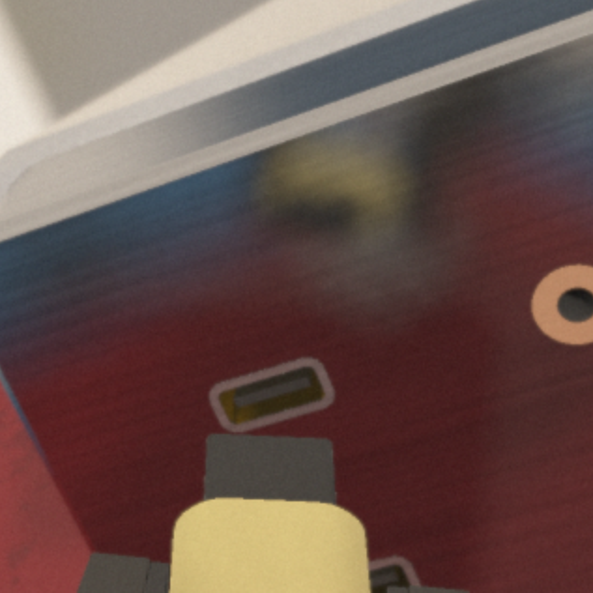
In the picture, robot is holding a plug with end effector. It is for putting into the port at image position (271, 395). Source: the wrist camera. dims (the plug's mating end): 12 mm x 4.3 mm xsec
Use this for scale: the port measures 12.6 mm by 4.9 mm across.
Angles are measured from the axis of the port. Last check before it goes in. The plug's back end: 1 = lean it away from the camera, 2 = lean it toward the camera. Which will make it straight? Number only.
2
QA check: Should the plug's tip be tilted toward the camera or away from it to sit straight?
The tip should be tilted 10° away from the camera.
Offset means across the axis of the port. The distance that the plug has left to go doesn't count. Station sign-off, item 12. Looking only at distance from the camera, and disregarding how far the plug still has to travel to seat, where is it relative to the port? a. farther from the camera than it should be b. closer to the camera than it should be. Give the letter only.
b
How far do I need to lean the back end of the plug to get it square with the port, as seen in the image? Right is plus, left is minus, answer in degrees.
-8°
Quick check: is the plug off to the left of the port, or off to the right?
It's off to the right.
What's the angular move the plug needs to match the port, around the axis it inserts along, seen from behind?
26 degrees counterclockwise
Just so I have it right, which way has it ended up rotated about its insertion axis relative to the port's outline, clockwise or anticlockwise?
Clockwise
